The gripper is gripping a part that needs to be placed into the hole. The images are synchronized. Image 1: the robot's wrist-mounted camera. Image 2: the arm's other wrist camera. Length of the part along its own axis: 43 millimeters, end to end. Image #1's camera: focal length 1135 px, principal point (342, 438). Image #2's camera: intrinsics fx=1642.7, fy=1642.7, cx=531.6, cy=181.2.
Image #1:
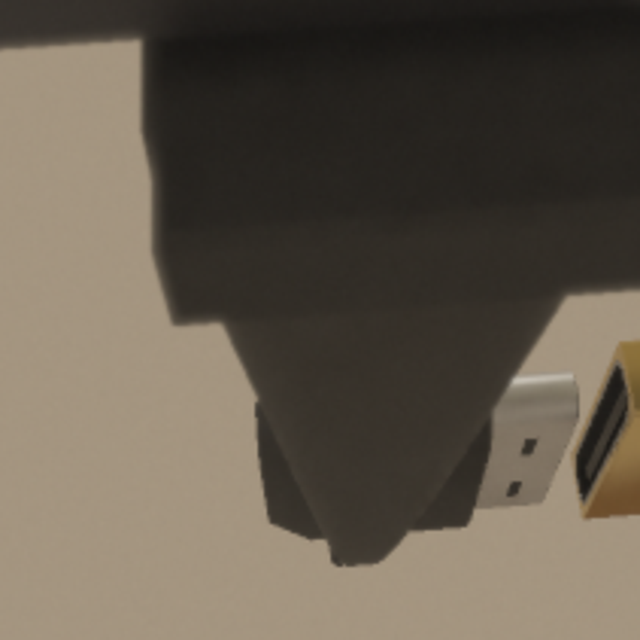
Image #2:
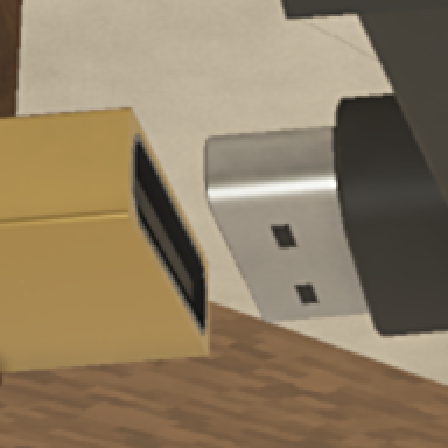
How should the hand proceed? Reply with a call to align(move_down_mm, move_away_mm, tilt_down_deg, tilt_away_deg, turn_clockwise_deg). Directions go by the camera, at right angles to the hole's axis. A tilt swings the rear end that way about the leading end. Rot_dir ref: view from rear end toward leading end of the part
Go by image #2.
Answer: align(0.0, 0.0, 0, 0, 0)
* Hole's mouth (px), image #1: (599, 438)
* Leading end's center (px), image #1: (555, 442)
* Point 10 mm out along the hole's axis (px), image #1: (531, 443)
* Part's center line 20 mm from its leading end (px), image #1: (419, 453)
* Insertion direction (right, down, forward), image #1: [1.00, -0.08, 0.03]
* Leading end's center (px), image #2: (238, 236)
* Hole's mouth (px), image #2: (173, 242)
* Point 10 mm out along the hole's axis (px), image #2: (273, 234)
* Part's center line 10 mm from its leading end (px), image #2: (338, 227)
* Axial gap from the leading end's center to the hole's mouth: 6.4 mm
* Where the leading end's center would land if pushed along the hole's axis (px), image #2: (173, 241)
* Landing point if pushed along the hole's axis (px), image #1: (599, 438)
